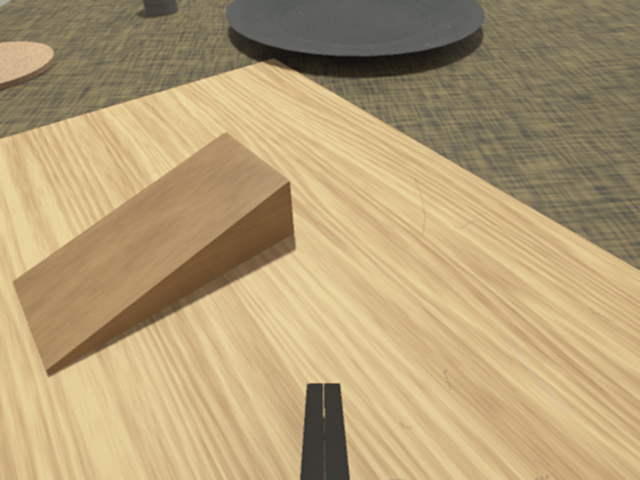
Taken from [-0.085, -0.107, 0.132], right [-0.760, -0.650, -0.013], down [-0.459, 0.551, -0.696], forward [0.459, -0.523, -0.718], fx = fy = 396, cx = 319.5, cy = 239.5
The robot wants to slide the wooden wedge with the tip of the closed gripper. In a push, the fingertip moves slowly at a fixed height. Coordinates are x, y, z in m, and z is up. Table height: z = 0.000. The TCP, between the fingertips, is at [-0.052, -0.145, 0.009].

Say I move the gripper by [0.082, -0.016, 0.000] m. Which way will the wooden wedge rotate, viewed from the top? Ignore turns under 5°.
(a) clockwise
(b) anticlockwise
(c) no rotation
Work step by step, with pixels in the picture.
The push goes from [323, 399] to [202, 247].
In the picture, it goes mostly up.
The center of mass is at [187, 226].
The push's line passes through the center of mass.
Pushing up, through the center of mass, slides it with almost no turn.
Answer: c
